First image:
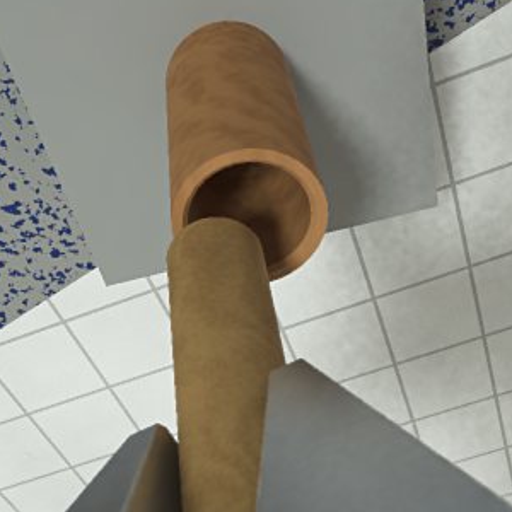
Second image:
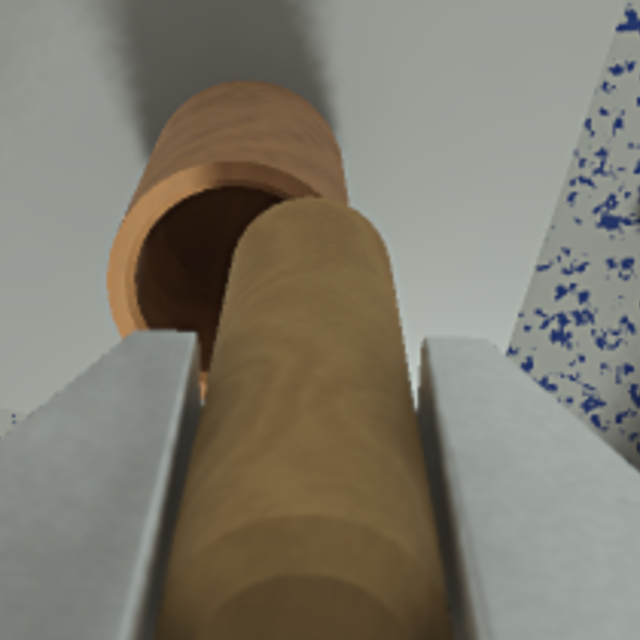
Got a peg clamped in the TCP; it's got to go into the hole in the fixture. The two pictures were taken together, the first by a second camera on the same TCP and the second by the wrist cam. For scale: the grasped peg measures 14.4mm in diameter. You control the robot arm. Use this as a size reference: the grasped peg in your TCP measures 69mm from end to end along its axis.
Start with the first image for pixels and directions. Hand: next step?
Move the peg 5.9 mm to the right and 4.2 mm toward the viewer. Then guide it straight in.
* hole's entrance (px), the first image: x=250, y=221
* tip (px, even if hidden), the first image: x=214, y=251
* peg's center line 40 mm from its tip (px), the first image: x=240, y=447
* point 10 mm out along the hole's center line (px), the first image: x=256, y=261
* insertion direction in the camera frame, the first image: [-0.09, -0.71, 0.70]
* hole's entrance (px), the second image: x=234, y=286
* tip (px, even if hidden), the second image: x=311, y=269
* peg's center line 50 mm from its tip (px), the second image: x=307, y=501
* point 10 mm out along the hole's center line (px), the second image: x=230, y=319
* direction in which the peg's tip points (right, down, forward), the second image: [-0.01, -0.33, 0.94]
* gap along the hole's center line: 0.3 mm
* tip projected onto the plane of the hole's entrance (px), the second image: x=311, y=268
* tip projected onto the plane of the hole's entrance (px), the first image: x=214, y=250
